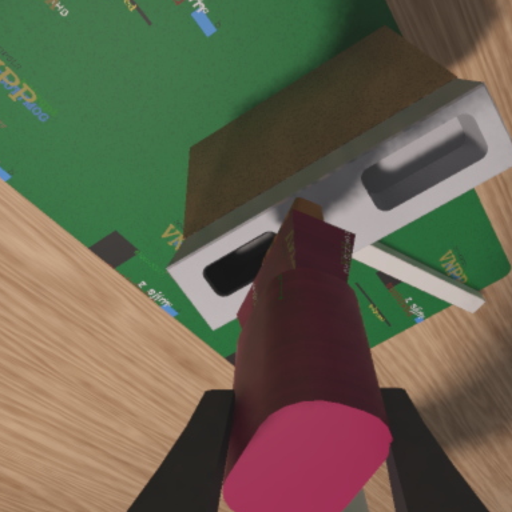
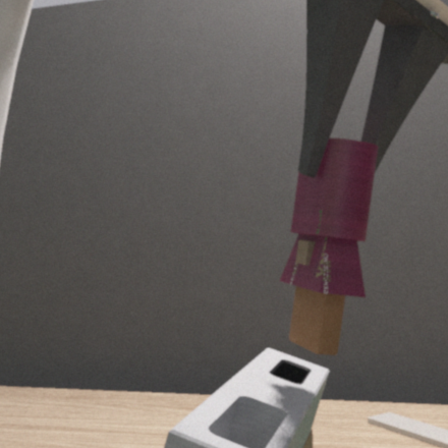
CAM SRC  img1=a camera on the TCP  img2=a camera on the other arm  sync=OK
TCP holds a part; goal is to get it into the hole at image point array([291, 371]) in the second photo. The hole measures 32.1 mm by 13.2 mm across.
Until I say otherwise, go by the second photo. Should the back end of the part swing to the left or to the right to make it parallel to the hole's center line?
right
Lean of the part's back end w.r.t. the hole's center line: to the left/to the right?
left
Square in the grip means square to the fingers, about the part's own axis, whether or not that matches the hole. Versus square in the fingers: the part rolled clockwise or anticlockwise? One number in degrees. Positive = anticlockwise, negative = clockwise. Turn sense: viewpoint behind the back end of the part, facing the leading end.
-26
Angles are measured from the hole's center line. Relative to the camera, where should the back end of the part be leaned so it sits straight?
Toward the camera
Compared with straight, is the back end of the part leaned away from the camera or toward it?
Away from the camera
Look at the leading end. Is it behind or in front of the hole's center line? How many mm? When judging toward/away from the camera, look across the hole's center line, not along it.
in front, 26 mm
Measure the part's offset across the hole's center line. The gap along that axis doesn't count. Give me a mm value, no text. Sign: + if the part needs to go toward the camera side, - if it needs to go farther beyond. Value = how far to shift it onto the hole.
-26
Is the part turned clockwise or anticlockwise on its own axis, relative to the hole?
anticlockwise
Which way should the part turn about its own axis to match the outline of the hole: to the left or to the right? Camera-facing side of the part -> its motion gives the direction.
left
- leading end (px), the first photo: [291, 233]
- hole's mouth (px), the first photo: [246, 264]
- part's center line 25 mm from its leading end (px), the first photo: [293, 278]
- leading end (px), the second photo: [312, 347]
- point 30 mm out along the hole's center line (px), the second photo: [310, 307]
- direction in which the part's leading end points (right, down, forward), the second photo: [-0.13, 0.99, 0.00]
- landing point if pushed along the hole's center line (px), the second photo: [298, 391]
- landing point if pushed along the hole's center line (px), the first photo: [292, 215]
